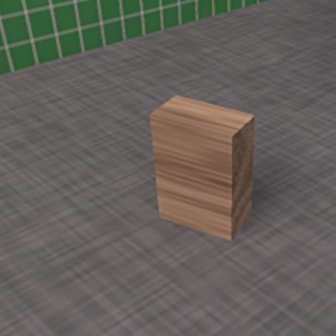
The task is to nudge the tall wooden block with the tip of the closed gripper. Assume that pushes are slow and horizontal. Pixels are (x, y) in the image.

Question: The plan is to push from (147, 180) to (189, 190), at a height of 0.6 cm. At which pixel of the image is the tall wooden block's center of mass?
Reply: (204, 169)

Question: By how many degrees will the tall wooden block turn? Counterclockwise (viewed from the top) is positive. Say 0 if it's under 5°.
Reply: -14
